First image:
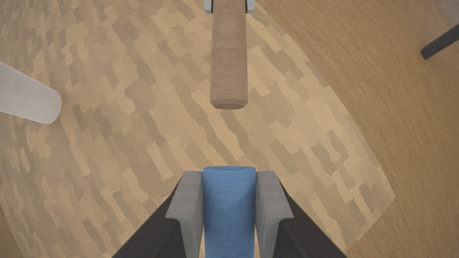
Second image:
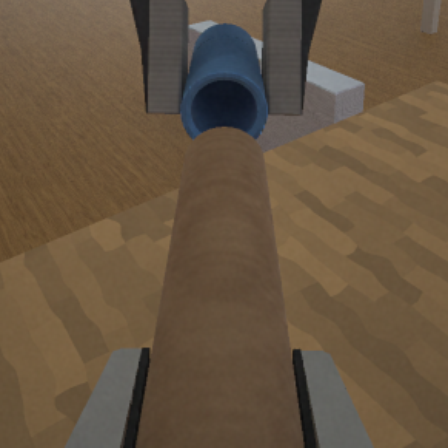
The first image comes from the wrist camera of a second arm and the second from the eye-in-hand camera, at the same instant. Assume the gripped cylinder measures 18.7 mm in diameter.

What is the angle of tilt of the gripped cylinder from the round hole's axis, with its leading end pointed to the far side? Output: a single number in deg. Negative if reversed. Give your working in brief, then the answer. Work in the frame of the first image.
Leading end at (229, 106)
50 mm back along its center line: (229, 20)
If it were straight, that would be at (229, 20)
The difference has a component of 0.0 px to the far side
At about 0.98 px/mm, that's 0.0 / 0.98 = 0.0 mm
Its tail end leans asin(0.0 / 50) = 0° that way
Answer: 0
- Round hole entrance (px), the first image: (229, 167)
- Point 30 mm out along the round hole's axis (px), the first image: (229, 106)
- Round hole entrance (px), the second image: (224, 113)
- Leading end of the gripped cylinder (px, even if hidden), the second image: (224, 159)
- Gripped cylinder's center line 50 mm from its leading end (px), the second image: (221, 323)
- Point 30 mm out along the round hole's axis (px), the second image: (223, 163)
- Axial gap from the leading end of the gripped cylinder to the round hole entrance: 29.6 mm
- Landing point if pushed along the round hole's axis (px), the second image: (224, 111)
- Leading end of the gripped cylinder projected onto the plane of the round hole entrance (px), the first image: (229, 167)

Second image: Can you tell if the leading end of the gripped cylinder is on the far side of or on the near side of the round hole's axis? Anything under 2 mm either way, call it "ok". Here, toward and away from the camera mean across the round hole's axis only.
ok
